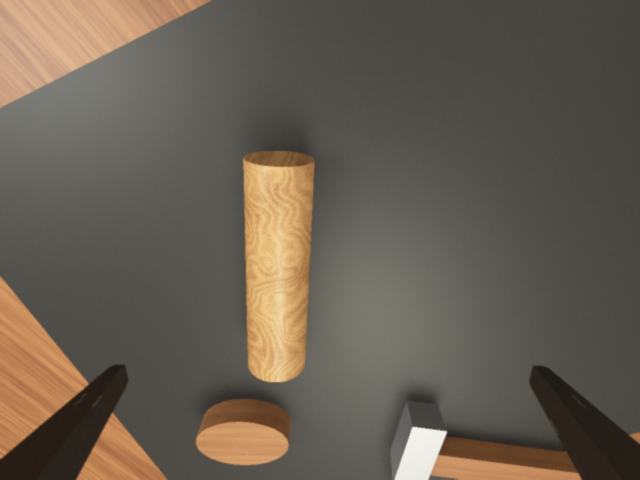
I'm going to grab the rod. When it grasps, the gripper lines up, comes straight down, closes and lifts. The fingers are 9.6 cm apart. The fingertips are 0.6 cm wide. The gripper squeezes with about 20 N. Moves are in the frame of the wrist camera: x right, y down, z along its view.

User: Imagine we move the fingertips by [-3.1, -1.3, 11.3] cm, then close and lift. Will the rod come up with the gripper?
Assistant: Yes

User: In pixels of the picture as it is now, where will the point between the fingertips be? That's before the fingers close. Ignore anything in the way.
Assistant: [262, 276]

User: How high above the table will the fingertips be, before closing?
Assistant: 1.2 cm
